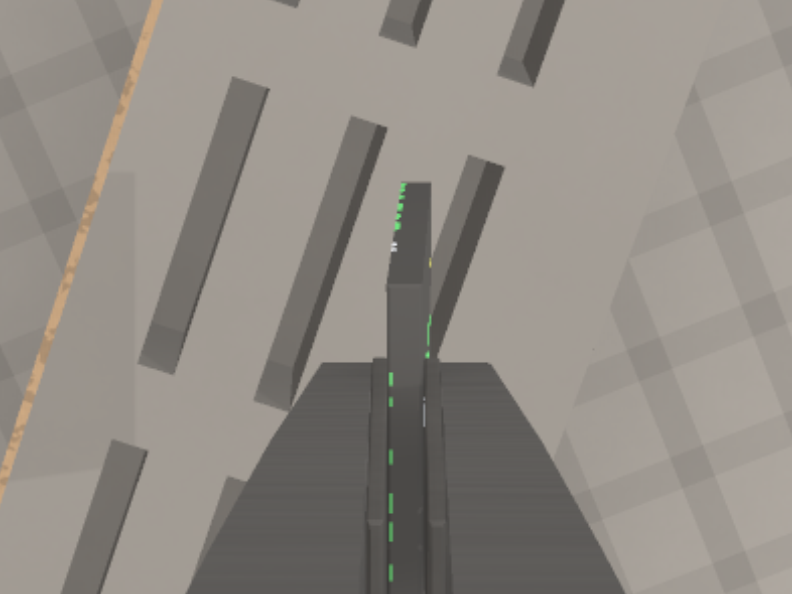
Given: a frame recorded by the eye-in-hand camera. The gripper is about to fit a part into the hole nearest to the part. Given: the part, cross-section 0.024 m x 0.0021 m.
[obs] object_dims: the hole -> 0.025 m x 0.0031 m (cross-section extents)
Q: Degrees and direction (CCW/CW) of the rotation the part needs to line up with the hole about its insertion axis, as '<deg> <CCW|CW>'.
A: 19 CW
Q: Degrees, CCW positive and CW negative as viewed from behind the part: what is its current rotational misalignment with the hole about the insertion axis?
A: 19°
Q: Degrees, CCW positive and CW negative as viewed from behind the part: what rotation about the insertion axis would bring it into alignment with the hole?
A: -19°
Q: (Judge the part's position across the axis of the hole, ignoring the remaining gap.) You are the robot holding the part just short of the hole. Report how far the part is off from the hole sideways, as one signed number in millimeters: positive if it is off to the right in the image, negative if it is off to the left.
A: -2.2 mm
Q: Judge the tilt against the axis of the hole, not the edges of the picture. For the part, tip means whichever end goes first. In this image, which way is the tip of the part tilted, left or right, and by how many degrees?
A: Right, 3 degrees
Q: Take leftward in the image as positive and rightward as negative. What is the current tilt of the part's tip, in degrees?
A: -3°
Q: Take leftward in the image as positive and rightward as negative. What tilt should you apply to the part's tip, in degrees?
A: 3°
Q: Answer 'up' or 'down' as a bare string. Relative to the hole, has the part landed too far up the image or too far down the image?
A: up
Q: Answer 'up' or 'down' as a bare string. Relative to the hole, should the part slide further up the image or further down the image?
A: down
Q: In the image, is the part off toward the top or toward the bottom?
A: Top
